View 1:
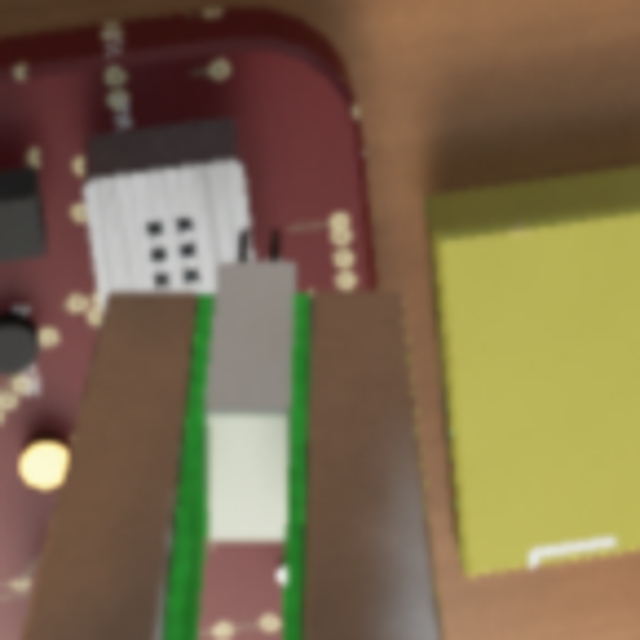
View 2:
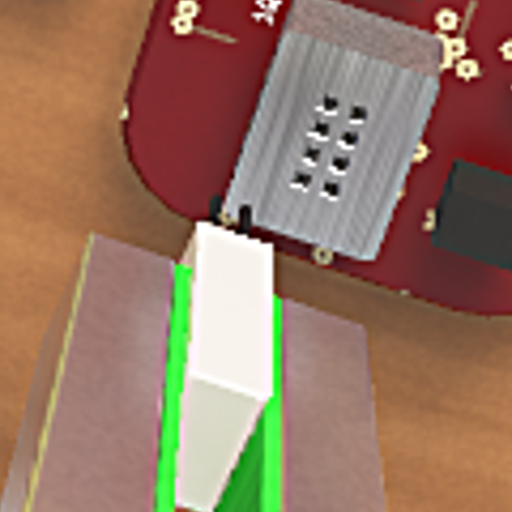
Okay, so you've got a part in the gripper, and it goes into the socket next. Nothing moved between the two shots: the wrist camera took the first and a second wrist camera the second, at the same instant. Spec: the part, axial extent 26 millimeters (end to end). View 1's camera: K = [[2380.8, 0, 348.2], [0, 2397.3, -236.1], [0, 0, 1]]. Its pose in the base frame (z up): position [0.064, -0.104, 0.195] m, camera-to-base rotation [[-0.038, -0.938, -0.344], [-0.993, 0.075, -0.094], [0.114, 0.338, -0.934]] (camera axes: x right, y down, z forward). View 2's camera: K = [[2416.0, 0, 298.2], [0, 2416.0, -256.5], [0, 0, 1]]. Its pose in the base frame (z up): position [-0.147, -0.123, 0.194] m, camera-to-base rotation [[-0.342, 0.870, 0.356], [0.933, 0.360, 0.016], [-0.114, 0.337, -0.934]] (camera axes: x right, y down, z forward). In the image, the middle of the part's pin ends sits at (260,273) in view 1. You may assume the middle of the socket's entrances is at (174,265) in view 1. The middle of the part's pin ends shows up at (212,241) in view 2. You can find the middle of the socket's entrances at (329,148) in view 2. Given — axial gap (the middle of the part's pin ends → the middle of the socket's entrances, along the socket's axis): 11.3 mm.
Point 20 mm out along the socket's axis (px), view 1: (186,401)
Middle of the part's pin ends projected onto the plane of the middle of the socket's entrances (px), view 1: (250,203)
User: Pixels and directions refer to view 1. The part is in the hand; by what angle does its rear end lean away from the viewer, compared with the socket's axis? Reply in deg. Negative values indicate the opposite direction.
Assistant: 0.7
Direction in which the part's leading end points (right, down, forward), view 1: [0.00, -0.36, 0.93]
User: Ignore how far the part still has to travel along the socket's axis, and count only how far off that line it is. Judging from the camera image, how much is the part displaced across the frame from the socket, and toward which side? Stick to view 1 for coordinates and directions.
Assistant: 7.1 mm toward the right
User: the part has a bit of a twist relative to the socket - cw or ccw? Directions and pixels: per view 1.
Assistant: cw
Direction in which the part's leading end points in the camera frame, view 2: [0.00, -0.36, 0.93]
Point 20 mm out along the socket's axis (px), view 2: (303,278)
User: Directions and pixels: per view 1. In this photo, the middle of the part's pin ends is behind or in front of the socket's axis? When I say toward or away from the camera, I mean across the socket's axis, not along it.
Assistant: In front
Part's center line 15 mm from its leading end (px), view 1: (253,385)
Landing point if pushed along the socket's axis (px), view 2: (232,171)
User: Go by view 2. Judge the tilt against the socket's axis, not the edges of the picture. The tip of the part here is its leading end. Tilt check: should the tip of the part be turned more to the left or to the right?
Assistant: right
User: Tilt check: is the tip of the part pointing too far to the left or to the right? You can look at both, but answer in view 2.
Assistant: left
